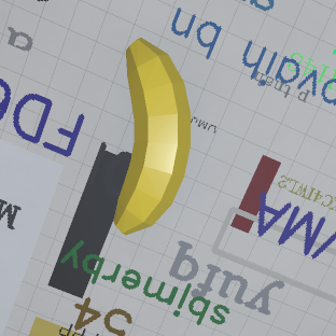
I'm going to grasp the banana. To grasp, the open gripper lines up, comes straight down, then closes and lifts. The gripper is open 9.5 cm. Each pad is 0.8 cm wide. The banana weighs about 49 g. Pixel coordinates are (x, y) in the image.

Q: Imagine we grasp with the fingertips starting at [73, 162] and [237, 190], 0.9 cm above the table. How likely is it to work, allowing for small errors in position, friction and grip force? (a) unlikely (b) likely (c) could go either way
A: b
